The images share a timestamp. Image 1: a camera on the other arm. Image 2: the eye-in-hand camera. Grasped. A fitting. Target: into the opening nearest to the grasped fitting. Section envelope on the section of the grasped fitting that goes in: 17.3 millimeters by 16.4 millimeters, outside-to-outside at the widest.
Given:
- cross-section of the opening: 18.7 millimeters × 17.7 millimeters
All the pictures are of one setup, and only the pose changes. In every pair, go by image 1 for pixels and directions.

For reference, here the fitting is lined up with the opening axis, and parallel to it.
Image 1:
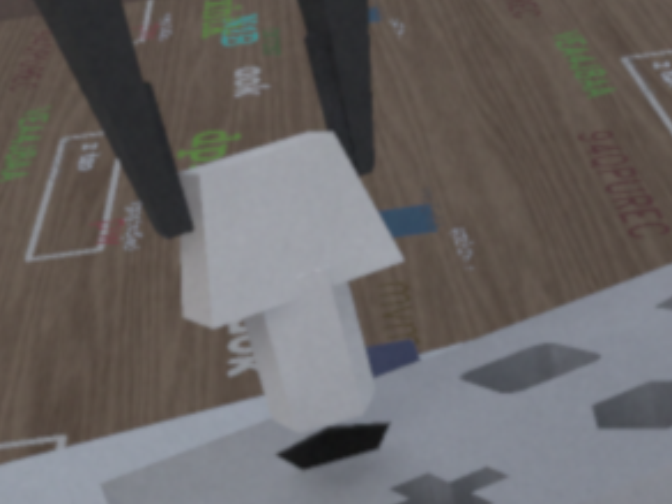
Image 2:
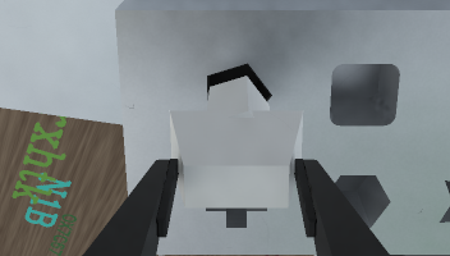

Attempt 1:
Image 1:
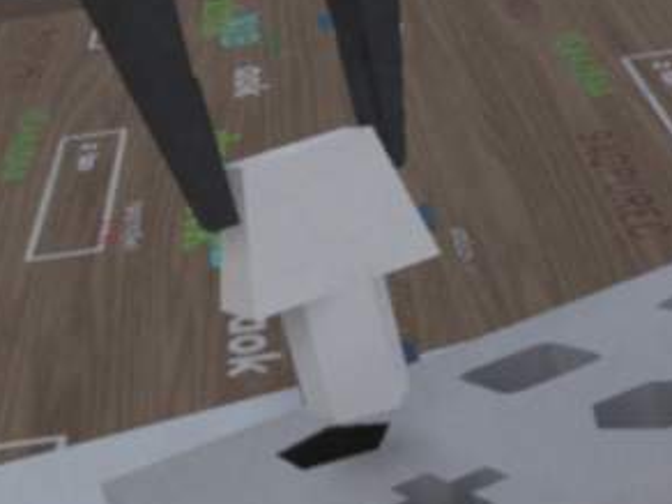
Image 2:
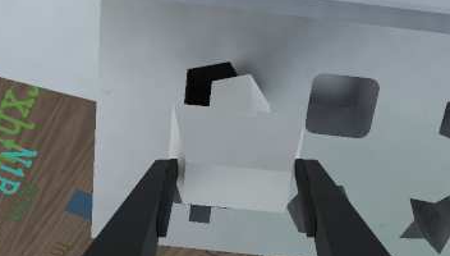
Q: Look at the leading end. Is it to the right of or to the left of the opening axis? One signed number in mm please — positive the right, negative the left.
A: 5.8

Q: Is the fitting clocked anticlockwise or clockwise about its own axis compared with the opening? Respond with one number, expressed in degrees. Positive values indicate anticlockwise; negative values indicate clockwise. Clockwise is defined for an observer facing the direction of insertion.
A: 1

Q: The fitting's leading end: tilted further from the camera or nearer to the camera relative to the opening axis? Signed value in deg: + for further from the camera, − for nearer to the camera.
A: 0

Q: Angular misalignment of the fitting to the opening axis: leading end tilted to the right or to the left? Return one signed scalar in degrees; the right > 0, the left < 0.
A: 0

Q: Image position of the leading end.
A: (362, 403)

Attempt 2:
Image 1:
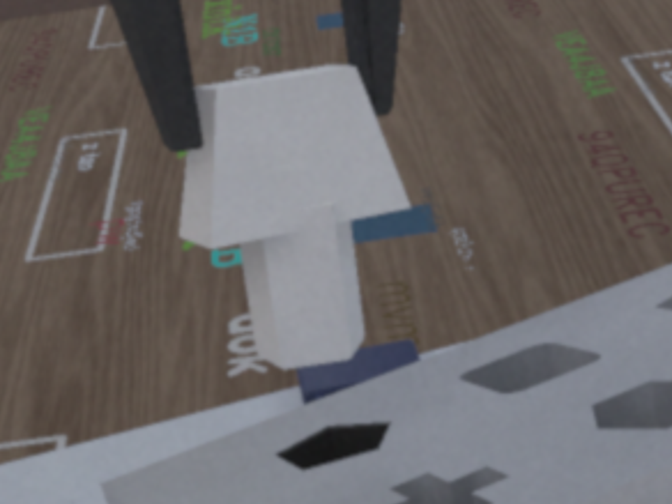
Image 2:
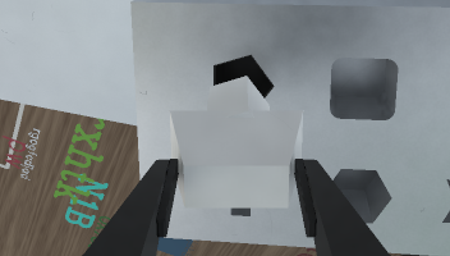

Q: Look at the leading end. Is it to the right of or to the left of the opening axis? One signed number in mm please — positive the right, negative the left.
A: 0.4

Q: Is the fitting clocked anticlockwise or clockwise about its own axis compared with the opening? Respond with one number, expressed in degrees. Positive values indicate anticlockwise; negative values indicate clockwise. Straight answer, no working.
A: 0

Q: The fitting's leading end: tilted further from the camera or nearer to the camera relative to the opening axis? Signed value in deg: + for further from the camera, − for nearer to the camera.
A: 1

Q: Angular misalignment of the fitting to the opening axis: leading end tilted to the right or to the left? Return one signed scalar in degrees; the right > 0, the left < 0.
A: -7

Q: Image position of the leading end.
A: (312, 352)

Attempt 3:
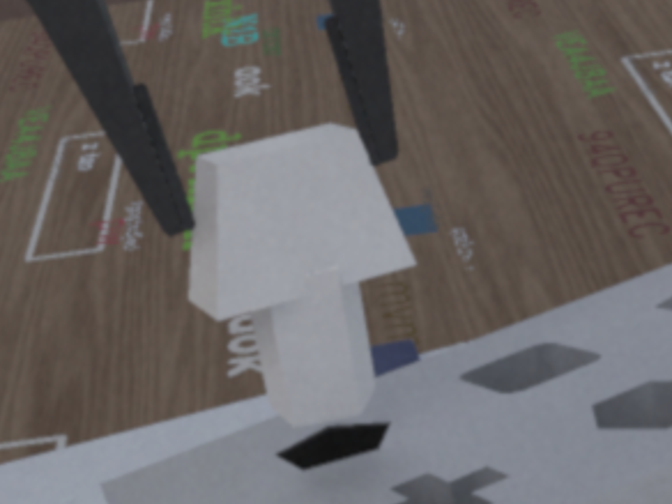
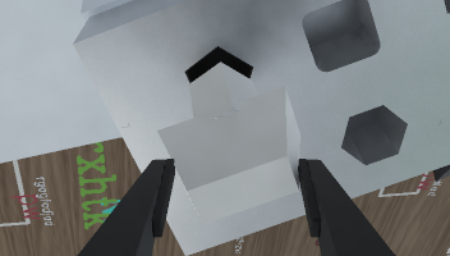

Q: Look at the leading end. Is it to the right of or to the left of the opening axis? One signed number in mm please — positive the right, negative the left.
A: 0.0

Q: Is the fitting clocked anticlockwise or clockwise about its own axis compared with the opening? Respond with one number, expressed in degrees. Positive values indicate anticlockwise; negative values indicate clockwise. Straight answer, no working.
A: -3

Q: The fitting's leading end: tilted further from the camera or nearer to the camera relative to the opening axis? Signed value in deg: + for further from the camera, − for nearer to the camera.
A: 4

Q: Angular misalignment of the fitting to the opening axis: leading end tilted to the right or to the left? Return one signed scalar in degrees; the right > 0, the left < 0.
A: -4

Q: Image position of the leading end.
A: (324, 405)

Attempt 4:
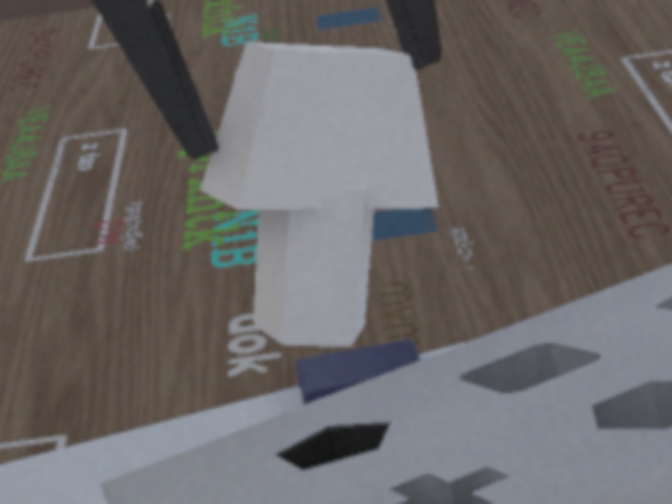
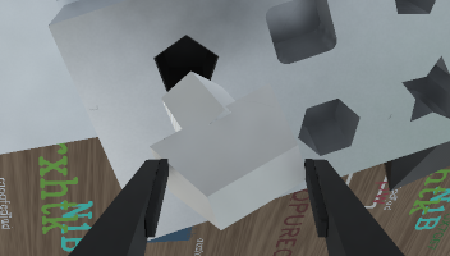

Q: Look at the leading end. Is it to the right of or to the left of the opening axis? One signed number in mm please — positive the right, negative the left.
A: 0.9

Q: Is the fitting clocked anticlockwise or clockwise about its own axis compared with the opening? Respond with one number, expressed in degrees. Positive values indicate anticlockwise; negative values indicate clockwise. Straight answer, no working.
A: 1

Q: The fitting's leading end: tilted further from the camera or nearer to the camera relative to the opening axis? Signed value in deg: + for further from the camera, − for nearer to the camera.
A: 2

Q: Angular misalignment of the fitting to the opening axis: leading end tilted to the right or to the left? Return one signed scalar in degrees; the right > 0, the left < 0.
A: -19

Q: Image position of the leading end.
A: (311, 333)

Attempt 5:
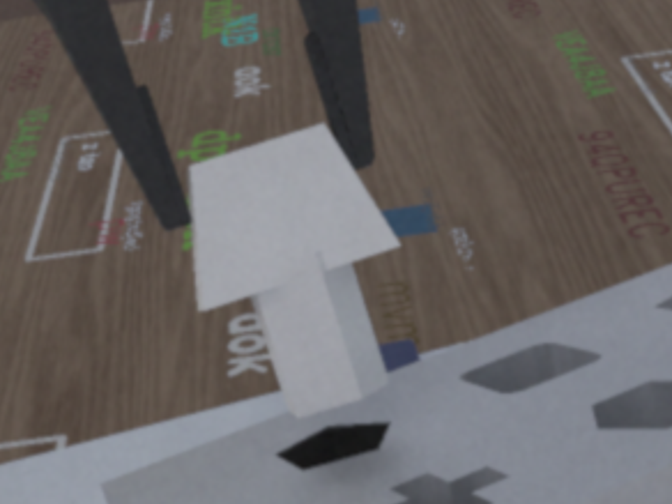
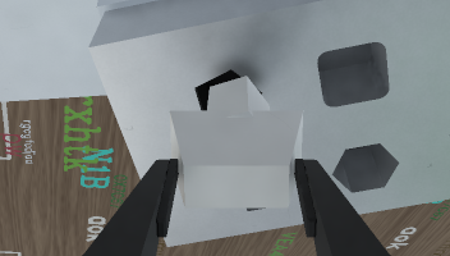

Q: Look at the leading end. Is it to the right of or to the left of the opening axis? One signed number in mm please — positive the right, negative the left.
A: 2.0

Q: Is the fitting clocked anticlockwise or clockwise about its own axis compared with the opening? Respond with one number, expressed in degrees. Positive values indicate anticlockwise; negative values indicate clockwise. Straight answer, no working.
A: -12

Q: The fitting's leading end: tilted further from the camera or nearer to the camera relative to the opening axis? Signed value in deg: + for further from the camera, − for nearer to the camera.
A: -11

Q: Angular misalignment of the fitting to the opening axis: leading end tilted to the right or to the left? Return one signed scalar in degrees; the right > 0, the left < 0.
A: 3

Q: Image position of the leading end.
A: (336, 401)
